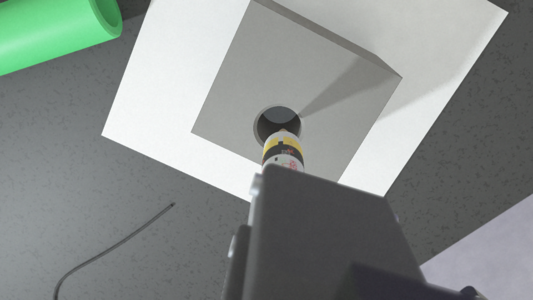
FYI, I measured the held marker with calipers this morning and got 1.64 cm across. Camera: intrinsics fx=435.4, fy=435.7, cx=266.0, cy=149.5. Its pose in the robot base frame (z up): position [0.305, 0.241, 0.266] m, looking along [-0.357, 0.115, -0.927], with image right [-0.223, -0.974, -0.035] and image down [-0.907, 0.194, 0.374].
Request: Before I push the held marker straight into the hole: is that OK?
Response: Yes. It's lined up and straight, so slide it straight in.

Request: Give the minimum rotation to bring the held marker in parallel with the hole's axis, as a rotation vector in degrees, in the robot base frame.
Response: [0, 0, 0]

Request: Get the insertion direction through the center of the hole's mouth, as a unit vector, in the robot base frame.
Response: [0.00, 0.00, -1.00]

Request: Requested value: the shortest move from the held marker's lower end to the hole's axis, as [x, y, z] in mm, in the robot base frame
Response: [-0.5, 2.1, 0.0]

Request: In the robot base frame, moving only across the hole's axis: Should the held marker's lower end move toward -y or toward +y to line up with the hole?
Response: +y

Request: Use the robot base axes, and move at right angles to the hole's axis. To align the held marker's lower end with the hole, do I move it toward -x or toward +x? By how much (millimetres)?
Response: 0 mm
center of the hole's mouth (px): [279, 128]
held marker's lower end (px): [283, 129]
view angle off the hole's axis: 19°
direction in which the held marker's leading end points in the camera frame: [0.04, -0.38, 0.93]
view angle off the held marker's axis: 19°
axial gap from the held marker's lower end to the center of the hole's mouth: 4 mm
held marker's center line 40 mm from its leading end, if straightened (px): [283, 162]
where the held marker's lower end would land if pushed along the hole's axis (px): [283, 127]
